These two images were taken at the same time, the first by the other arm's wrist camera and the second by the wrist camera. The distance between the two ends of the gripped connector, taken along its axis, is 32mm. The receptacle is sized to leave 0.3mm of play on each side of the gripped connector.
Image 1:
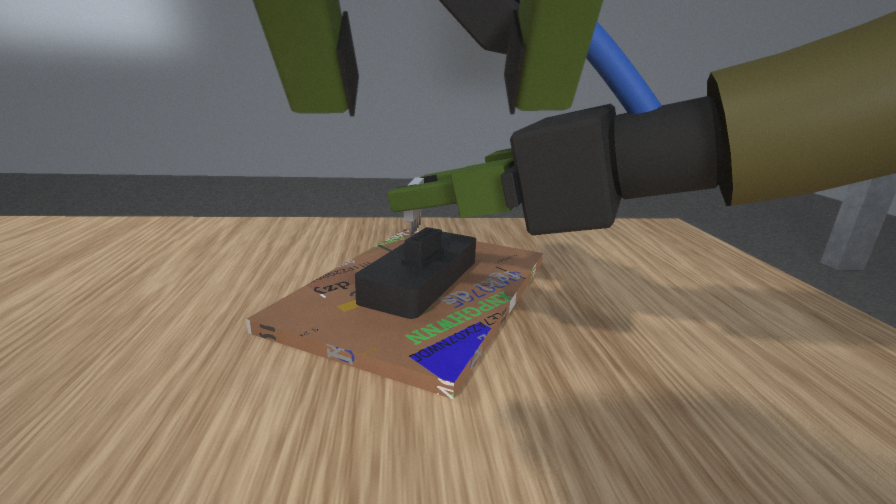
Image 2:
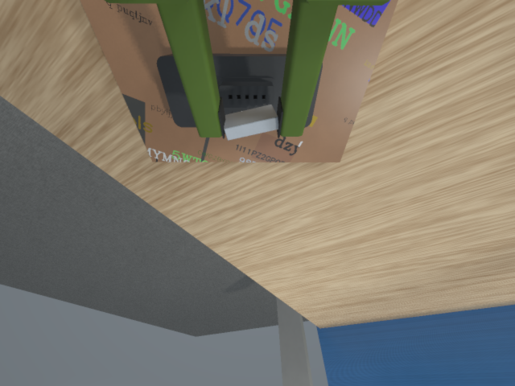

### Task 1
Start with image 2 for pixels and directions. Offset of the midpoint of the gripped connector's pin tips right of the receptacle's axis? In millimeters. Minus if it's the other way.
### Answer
0.7
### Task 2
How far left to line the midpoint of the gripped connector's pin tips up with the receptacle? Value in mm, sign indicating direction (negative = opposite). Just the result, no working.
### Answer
0.7
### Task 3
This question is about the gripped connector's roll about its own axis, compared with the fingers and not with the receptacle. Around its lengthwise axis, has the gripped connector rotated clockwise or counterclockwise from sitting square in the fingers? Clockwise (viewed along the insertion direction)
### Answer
Counterclockwise
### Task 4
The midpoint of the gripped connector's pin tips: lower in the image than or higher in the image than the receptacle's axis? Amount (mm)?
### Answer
Lower, 5.9 mm
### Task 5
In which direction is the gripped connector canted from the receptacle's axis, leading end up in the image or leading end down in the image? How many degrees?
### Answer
Up, 0.3 degrees
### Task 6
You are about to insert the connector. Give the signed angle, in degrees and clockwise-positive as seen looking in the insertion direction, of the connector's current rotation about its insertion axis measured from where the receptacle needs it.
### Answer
-10.8°
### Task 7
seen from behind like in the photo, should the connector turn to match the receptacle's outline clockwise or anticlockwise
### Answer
clockwise
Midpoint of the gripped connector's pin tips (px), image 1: [415, 230]
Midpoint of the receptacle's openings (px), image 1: [423, 235]
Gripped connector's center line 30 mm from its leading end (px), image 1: [413, 186]
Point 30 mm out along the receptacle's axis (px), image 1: [424, 190]
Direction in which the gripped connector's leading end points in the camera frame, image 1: [0.01, 0.90, 0.44]
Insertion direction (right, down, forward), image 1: [-0.04, 0.93, 0.36]
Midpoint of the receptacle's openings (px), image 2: [246, 97]
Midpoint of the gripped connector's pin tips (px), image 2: [248, 108]
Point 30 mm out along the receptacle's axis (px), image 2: [244, 113]
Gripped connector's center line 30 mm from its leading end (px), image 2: [251, 127]
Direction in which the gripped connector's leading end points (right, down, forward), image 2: [-0.10, -0.66, 0.74]
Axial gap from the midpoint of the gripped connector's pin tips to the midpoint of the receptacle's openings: 2.5 mm
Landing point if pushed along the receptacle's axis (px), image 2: [248, 107]
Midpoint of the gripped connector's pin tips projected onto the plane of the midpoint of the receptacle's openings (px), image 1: [415, 233]
